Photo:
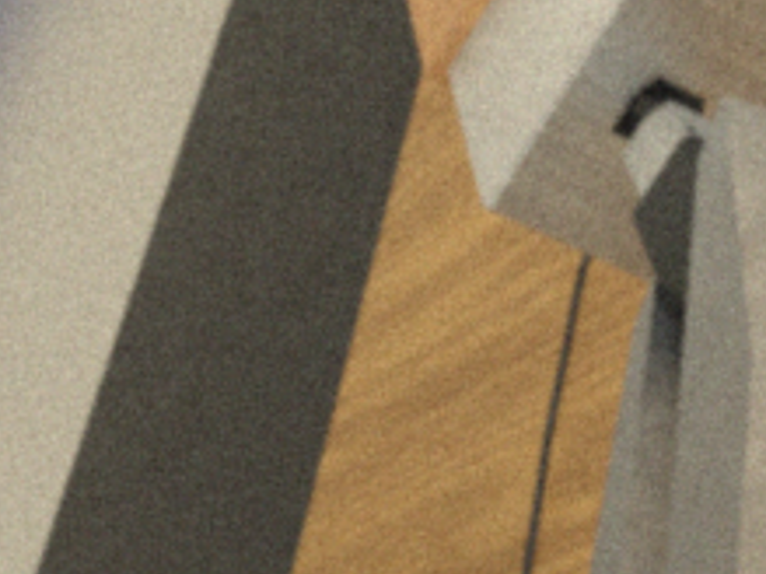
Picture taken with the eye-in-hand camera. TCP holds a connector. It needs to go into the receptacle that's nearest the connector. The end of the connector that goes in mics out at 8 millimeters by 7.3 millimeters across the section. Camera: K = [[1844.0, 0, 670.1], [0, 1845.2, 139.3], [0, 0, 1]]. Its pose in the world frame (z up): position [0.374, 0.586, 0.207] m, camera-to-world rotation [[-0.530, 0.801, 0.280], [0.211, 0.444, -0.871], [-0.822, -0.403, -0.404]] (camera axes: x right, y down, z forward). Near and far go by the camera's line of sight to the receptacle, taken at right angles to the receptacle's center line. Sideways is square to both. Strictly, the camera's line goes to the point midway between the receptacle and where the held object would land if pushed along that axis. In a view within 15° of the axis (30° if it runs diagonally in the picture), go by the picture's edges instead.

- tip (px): (672, 139)
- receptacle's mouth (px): (662, 118)
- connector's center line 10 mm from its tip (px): (693, 183)
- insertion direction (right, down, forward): [-0.21, -0.44, 0.87]
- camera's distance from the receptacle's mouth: 19.6 cm
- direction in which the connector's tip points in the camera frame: [-0.21, -0.44, 0.87]
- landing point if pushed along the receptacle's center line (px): (662, 118)
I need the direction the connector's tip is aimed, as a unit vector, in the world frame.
[0.00, -1.00, 0.00]
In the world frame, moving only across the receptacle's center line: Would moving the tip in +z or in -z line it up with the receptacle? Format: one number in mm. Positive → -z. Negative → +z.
0.0
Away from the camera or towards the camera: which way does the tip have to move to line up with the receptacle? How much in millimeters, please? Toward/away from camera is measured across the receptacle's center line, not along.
0.0 mm
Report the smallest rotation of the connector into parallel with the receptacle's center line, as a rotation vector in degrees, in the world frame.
[0, 0, 0]
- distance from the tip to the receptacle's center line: 0.0 mm
